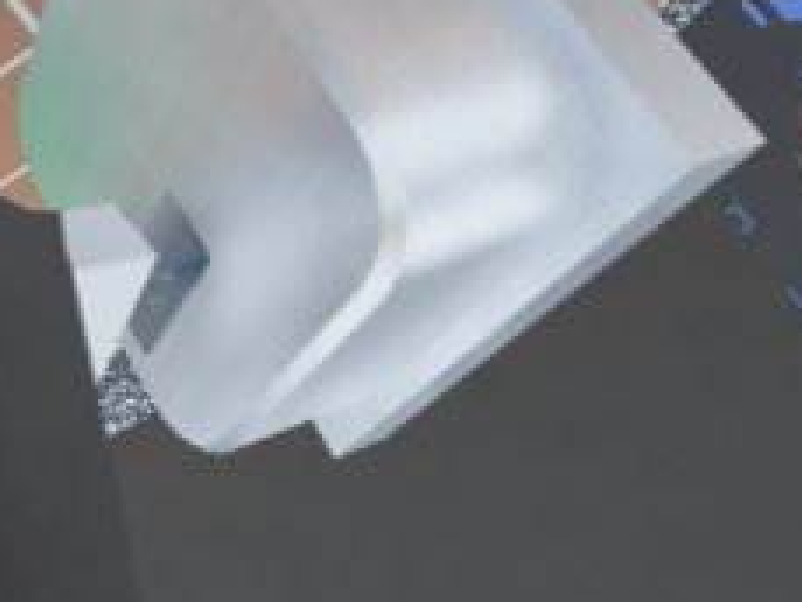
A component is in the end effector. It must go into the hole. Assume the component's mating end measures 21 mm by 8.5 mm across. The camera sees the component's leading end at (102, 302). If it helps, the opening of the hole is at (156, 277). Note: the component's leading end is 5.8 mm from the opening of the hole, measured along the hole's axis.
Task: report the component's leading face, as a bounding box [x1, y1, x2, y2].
[53, 199, 159, 396]
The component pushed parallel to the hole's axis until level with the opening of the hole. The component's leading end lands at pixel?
(149, 286)
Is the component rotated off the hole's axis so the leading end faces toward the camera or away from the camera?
Away
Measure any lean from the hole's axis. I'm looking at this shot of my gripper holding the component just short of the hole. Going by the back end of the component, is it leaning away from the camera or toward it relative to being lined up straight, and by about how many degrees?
Toward the camera, 10.7°
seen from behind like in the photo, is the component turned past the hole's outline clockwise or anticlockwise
anticlockwise
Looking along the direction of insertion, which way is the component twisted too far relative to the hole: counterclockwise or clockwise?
counterclockwise
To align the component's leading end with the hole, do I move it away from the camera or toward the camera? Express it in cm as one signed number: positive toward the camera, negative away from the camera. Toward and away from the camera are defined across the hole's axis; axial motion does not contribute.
0.2
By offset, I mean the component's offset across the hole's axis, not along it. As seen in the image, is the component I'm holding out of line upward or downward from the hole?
downward
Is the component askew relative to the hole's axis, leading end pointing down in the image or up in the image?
Down
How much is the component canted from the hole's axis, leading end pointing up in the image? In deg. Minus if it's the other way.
-5.2
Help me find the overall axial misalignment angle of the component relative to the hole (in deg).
11.8
